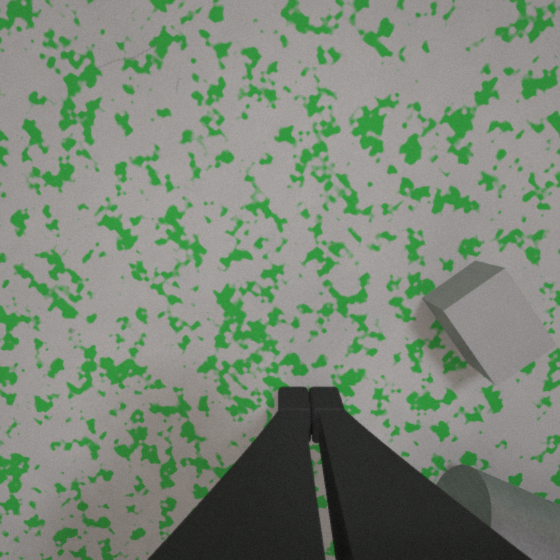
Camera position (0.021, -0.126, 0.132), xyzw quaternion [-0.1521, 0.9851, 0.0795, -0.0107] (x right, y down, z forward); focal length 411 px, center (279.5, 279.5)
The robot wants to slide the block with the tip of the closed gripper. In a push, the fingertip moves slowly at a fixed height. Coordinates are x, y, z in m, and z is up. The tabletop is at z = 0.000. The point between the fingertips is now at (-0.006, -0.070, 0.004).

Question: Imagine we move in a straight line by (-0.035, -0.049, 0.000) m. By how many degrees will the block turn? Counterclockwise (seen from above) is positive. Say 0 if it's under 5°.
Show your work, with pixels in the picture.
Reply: The push goes from (308, 402) to (461, 293).
In the picture, it goes mostly right.
The center of mass is at (485, 320). Projected to the push's height, it's at (477, 316).
The push's line passes above the center of mass.
Pushing right, above the center of mass, turns it clockwise.
Answer: -50

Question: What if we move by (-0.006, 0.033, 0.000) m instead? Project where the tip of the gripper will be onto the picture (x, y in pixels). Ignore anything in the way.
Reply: (294, 493)

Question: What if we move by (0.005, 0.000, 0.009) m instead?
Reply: (295, 411)

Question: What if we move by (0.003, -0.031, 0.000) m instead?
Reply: (329, 311)
